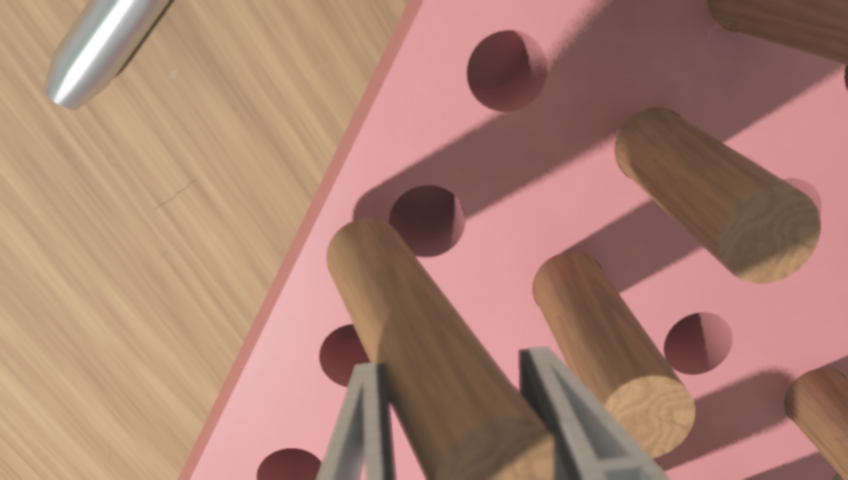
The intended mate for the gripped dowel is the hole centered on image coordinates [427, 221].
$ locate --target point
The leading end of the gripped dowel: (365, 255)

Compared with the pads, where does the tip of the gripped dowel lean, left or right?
Left

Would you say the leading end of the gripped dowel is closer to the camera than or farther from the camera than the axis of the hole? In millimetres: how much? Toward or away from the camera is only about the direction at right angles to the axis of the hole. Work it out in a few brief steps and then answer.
Tip at (365, 255), hole at (427, 221)
Gap along the axis ≈ 8.1 mm
Pushed straight in, it lands at (364, 238)
Its miss has a component of 7.5 px farther from the camera
Scale that way ≈ 5.11 px/mm
Offset = 7.5 / 5.11 = 1.5 mm
Final answer: Farther, 1.5 mm

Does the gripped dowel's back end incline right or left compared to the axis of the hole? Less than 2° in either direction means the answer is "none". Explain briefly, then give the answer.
Tip at (365, 255)
50 mm back along its center line: (451, 398)
If it were straight, that would be at (373, 414)
The difference has a component of 79.9 px right
At about 8.38 px/mm, that's 79.9 / 8.38 = 9.5 mm
Its back end leans asin(9.5 / 50) = 11° that way, so its tip points left
Final answer: Right

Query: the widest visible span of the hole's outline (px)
77 px

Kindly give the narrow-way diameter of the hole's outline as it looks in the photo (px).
72 px

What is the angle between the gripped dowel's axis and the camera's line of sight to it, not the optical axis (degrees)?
24°

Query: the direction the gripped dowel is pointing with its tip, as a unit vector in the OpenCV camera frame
[-0.27, -0.32, 0.91]

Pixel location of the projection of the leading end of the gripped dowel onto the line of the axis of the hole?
(431, 237)
